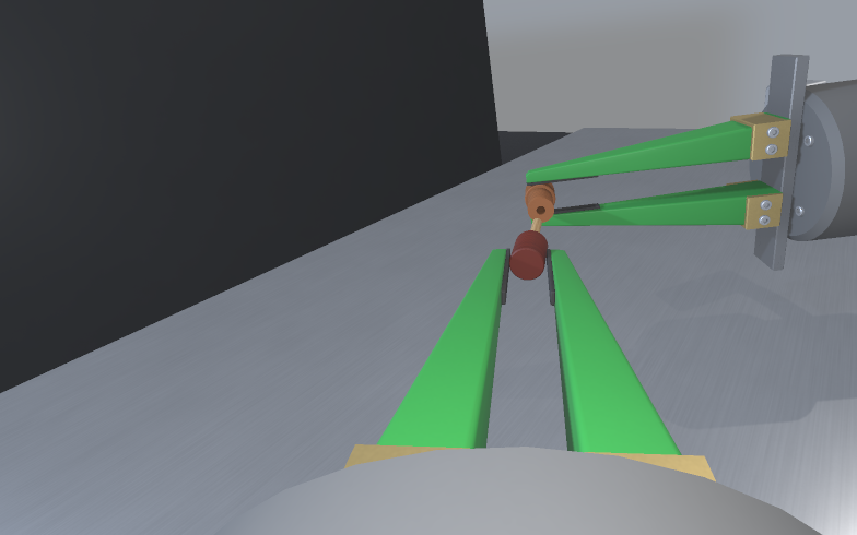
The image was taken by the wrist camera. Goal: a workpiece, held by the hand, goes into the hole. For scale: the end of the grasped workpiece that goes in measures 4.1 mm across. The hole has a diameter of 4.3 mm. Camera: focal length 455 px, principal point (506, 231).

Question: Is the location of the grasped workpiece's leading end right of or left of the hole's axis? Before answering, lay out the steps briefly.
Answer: Leading end at (537, 222), hole at (540, 210)
Gap along the axis ≈ 15.0 mm
Pushed straight in, it lands at (537, 210)
Its miss has a component of 3.9 px left
Scale that way ≈ 2.12 px/mm
Offset = 3.9 / 2.12 = 1.8 mm
Answer: left
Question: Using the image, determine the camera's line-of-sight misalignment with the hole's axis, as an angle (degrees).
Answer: 20
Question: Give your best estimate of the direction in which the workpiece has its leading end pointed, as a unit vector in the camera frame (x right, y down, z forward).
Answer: [0.15, -0.38, 0.91]
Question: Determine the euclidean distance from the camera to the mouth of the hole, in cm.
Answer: 21.6 cm
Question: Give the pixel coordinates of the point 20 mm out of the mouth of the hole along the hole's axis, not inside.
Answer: (541, 226)
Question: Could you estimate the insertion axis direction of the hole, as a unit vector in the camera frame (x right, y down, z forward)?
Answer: [0.05, -0.39, 0.92]
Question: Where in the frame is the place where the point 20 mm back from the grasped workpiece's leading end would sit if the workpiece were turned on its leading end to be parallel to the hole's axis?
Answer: (538, 240)
